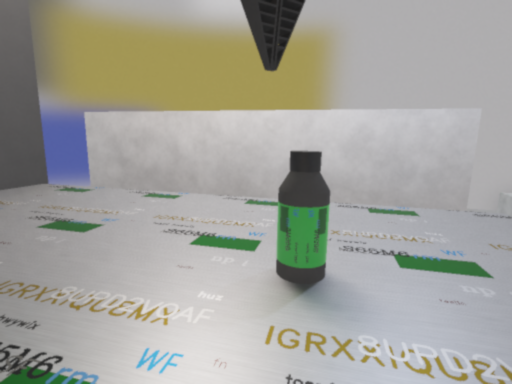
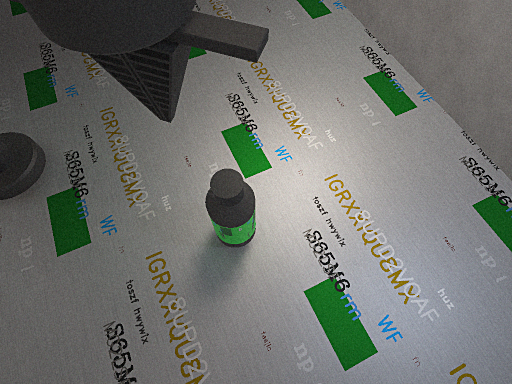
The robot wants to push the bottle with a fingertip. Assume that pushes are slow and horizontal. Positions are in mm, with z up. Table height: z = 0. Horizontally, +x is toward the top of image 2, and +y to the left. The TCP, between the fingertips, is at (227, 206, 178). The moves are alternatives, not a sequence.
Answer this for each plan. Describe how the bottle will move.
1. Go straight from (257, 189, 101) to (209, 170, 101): It starts to tip over.
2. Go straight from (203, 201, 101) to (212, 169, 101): It starts to tip over.
